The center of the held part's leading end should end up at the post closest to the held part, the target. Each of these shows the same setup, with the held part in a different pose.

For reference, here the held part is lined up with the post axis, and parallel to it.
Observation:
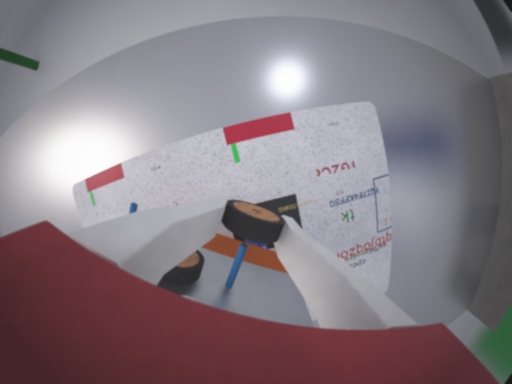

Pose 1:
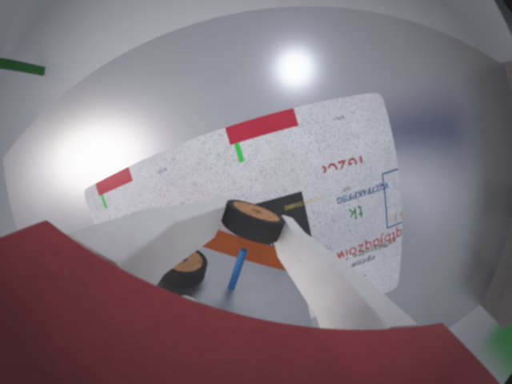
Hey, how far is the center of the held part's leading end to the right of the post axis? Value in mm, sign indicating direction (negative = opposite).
-0.4
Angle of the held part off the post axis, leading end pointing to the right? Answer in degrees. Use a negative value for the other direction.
-2.2
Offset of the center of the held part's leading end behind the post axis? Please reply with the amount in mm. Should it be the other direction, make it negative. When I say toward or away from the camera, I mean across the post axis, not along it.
-0.8
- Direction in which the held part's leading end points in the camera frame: [-0.32, 0.93, 0.15]
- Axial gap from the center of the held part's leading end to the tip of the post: 16.8 mm

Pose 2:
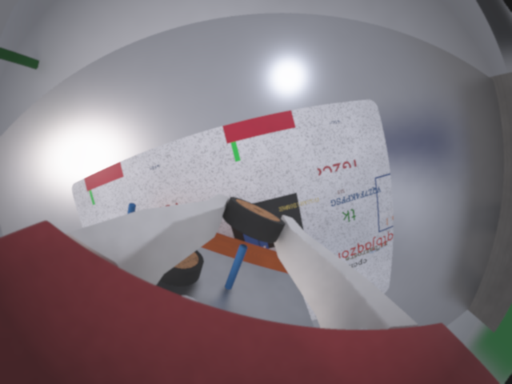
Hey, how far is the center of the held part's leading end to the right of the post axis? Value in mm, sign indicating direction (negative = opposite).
-0.8
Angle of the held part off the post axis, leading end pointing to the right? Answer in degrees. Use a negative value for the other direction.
-5.9
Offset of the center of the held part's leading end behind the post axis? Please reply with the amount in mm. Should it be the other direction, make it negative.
2.2
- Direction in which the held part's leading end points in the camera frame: [-0.43, 0.90, 0.08]
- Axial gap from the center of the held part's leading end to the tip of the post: 12.5 mm

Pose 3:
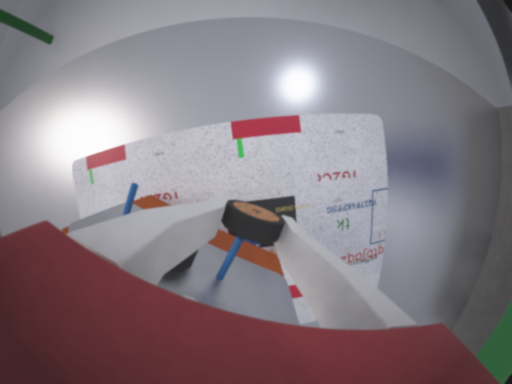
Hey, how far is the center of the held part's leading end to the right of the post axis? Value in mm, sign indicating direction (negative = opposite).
3.2
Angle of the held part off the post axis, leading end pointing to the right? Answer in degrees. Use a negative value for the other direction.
6.9
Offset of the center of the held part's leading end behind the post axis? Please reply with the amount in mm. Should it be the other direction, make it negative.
-1.0
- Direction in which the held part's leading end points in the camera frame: [-0.32, 0.93, 0.15]
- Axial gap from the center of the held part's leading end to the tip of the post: 8.5 mm

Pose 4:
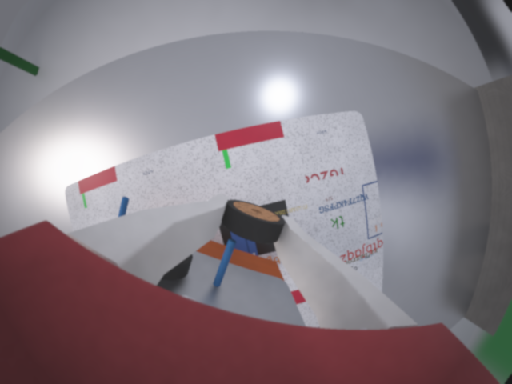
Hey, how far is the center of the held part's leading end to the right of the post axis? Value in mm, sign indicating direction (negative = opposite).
8.6
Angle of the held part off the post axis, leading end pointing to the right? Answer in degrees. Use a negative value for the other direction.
0.5
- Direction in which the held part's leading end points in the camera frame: [-0.32, 0.93, 0.15]
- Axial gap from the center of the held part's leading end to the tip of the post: 11.5 mm

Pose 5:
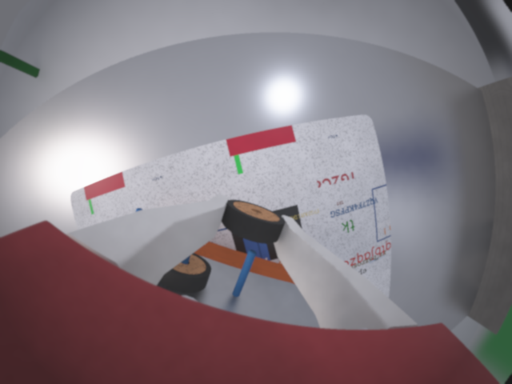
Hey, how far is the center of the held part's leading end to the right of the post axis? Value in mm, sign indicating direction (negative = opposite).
-7.2
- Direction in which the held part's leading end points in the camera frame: [-0.32, 0.93, 0.15]
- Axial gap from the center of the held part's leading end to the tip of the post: 13.8 mm

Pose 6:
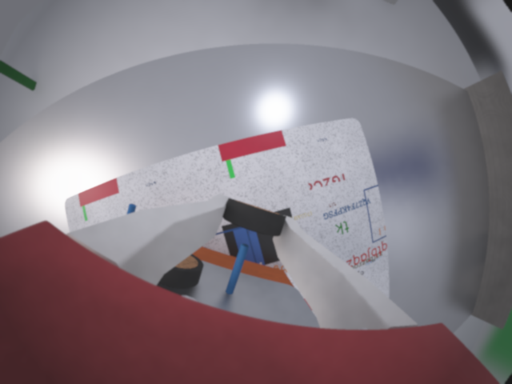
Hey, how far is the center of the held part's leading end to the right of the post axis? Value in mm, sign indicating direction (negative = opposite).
-0.1
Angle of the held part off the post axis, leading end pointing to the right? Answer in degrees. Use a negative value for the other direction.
0.0
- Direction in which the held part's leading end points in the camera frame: [-0.31, 0.95, -0.04]
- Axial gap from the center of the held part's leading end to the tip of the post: 13.2 mm
